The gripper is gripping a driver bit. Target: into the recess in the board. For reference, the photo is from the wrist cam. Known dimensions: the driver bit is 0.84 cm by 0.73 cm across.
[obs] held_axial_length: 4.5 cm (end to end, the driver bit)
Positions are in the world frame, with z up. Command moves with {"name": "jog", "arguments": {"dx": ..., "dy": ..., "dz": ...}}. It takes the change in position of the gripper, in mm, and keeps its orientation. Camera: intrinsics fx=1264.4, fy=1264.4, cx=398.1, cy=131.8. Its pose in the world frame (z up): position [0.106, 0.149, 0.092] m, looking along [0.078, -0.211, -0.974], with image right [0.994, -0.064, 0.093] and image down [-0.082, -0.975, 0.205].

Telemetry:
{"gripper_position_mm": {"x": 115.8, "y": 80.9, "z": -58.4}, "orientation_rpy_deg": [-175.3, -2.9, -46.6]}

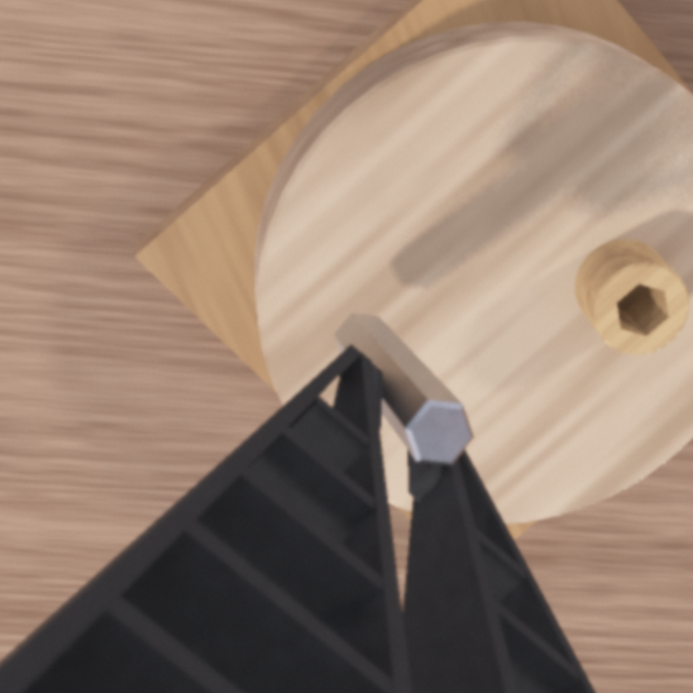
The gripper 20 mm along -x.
{"name": "jog", "arguments": {"dx": -20.0, "dy": 0.0, "dz": 0.0}}
